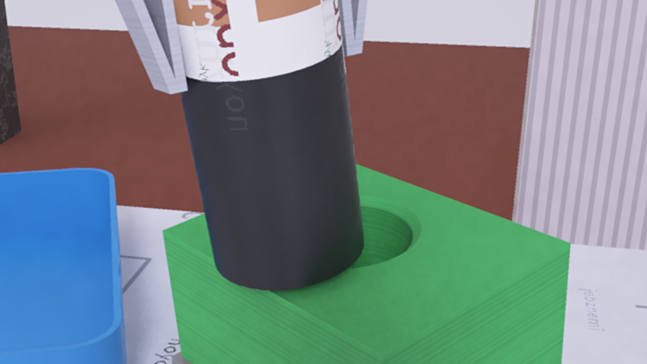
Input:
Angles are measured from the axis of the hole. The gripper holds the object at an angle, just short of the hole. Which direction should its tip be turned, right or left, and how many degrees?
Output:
Left, 3.5 degrees
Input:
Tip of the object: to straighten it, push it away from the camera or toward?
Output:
Toward
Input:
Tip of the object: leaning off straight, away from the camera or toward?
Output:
Away
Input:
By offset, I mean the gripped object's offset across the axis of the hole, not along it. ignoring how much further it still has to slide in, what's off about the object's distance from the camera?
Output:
it's too close
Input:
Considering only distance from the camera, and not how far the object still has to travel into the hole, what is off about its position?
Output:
It is too close to the camera
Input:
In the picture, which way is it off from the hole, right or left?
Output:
left
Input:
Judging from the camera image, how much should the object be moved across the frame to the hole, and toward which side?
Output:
12 mm toward the right
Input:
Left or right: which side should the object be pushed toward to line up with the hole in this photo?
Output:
right
